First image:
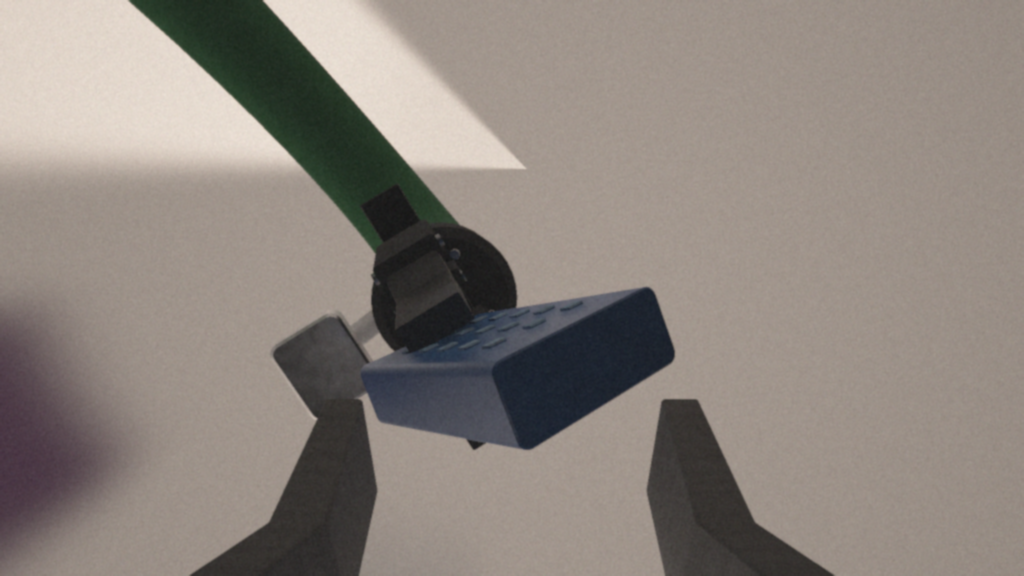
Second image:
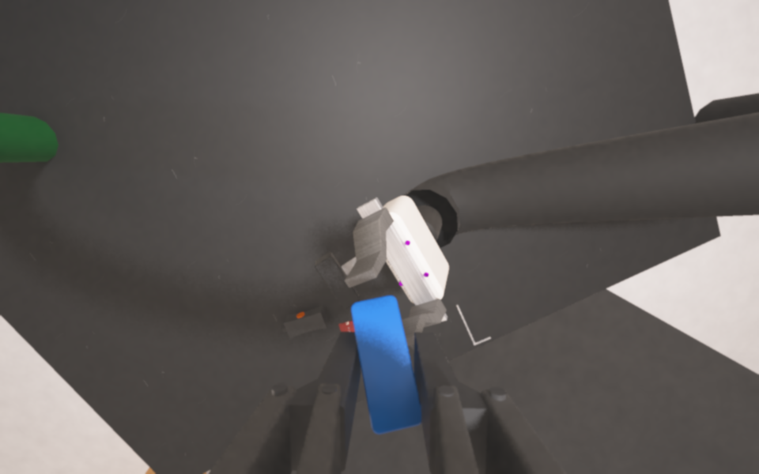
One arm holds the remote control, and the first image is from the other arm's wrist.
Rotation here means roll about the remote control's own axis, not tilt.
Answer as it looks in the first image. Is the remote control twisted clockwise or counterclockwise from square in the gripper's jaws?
clockwise
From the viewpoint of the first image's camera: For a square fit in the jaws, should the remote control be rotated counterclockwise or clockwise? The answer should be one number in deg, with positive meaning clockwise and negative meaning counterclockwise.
-12
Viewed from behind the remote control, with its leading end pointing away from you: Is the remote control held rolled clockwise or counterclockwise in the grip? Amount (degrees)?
counterclockwise, 12 deg
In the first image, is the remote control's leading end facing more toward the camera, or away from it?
toward
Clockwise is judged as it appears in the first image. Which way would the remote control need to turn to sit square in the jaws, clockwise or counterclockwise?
counterclockwise
